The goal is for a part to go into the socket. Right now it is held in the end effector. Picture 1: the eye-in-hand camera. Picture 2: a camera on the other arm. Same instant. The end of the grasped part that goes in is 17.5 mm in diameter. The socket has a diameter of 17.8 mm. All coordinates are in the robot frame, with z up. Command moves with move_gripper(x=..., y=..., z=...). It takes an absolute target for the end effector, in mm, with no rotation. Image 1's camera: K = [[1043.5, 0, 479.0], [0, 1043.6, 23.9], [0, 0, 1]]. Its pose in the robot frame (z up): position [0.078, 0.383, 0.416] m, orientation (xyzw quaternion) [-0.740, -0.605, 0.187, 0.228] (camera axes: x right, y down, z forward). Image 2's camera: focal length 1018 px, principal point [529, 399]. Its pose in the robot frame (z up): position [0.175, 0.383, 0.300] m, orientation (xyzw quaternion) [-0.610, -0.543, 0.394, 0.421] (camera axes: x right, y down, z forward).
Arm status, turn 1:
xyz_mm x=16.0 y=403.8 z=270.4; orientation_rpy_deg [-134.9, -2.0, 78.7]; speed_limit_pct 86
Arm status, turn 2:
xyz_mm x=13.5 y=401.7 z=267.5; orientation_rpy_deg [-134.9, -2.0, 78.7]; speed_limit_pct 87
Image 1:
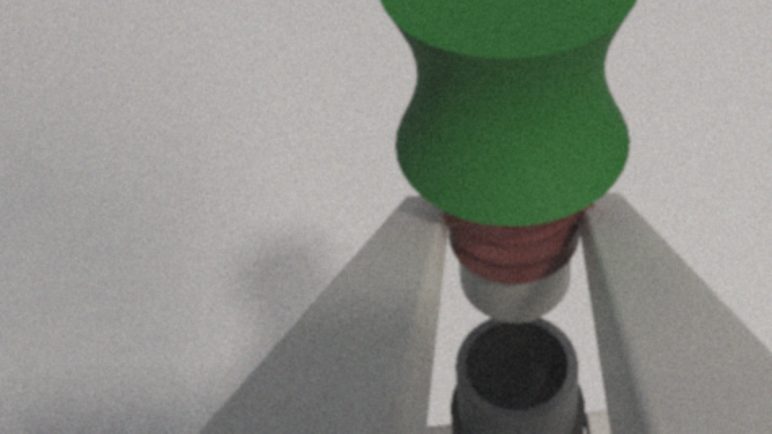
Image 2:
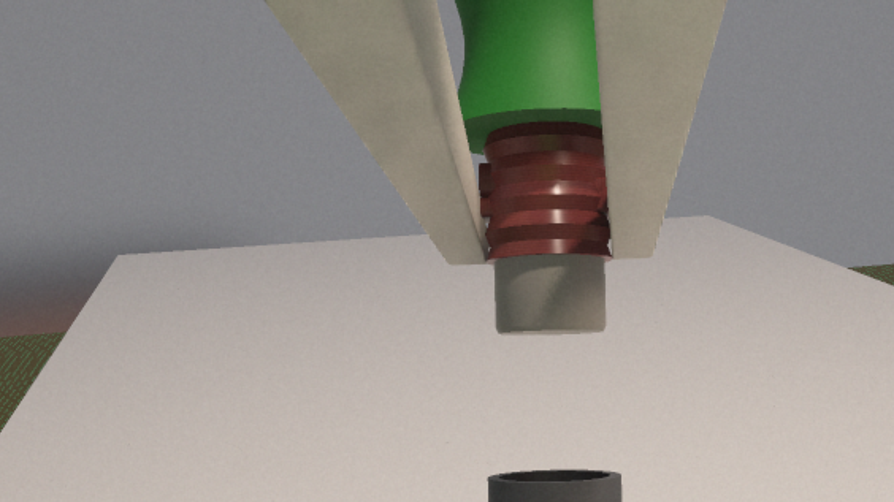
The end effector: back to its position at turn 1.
move_gripper(x=16.0, y=403.8, z=270.4)
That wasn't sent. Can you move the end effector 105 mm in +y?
move_gripper(x=13.5, y=506.7, z=267.5)
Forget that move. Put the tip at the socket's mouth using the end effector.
move_gripper(x=20.6, y=401.0, z=245.9)
